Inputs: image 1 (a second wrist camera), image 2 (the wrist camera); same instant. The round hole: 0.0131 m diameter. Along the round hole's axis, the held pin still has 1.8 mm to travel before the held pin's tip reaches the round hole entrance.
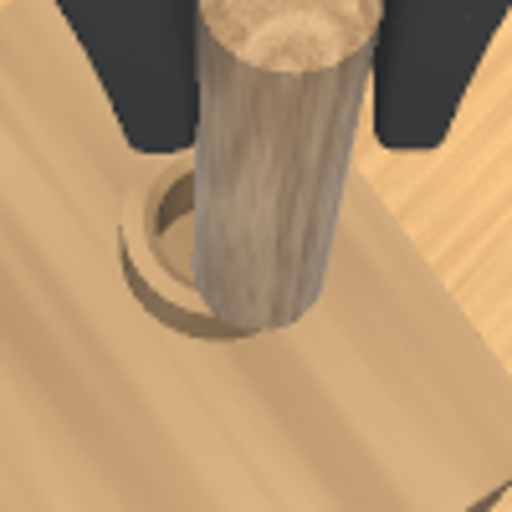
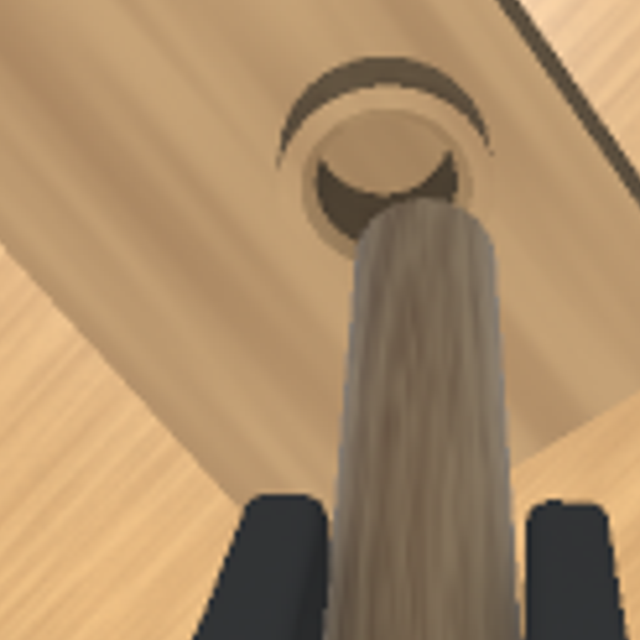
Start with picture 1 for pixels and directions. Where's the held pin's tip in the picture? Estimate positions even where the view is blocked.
(259, 272)
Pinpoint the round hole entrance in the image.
(222, 220)
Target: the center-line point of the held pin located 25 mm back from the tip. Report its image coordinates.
(268, 185)
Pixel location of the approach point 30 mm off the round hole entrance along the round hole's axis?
(246, 100)
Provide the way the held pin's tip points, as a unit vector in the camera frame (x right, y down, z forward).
[-0.10, 0.18, 0.98]
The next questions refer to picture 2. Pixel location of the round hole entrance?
(387, 189)
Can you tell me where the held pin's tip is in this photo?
(425, 255)
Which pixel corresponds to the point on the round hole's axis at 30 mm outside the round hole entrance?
(398, 343)
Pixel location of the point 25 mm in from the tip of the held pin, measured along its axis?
(424, 396)
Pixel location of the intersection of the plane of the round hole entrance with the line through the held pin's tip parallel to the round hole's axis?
(424, 247)
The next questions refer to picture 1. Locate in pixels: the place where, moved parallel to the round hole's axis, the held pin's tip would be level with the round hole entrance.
(257, 277)
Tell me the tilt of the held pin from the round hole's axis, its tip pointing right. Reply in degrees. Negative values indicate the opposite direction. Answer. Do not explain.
2
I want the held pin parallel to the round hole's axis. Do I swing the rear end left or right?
Right
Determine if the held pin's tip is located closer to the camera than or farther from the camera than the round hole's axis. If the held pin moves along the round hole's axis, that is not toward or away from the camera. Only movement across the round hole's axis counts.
Closer
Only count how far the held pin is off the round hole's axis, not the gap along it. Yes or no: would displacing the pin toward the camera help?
No
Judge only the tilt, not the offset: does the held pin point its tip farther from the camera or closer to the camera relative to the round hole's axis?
Farther
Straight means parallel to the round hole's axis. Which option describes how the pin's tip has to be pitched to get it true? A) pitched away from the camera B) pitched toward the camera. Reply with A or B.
B
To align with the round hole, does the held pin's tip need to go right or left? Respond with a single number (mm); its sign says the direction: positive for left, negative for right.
5
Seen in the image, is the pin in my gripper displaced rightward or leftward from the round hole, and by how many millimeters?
Rightward, 5 mm
